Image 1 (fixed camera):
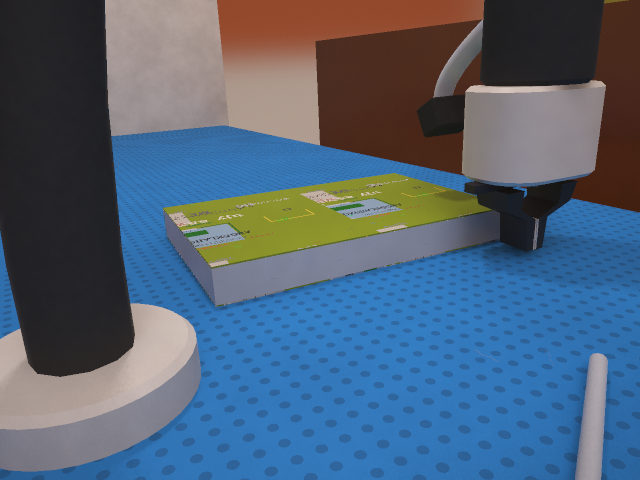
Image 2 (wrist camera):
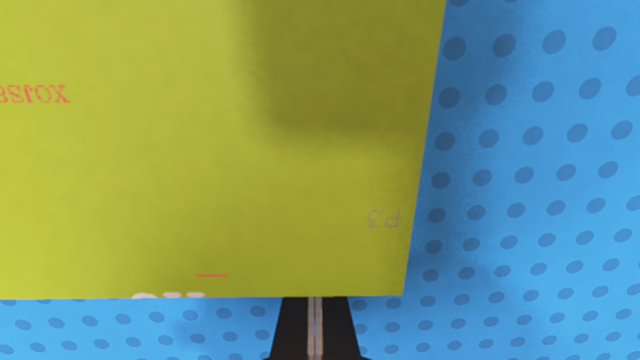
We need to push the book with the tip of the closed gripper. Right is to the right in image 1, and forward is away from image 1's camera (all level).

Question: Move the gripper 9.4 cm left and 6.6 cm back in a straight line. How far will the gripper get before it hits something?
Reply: All the way
